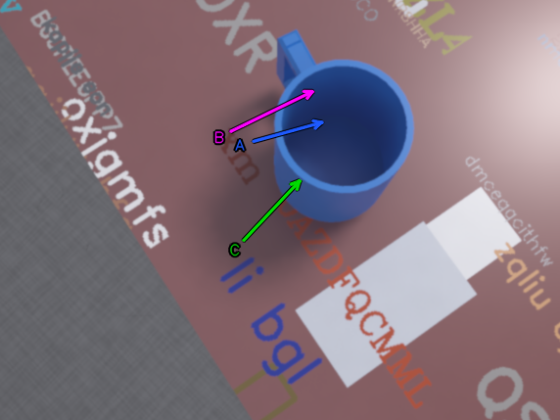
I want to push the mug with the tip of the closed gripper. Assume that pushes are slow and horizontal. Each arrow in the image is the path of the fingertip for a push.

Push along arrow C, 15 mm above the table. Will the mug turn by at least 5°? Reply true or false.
false
